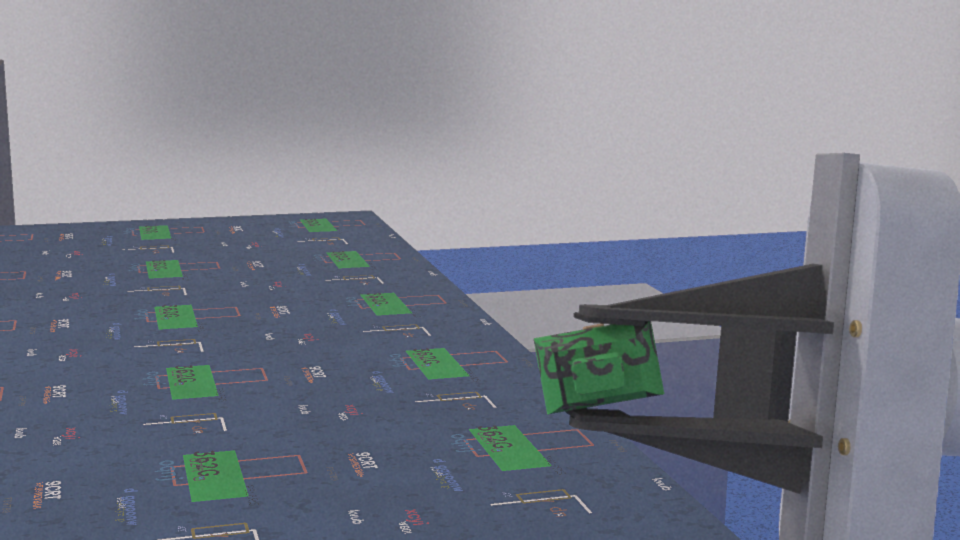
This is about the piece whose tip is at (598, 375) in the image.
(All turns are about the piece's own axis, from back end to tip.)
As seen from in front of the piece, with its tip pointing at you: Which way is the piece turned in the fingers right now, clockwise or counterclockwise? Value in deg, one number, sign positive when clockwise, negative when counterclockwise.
-15
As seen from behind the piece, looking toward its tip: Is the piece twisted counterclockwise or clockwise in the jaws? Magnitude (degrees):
clockwise, 15°
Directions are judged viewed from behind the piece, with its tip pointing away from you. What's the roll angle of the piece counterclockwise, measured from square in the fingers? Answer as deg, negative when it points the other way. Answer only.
-15
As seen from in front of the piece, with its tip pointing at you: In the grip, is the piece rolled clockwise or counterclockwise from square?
counterclockwise
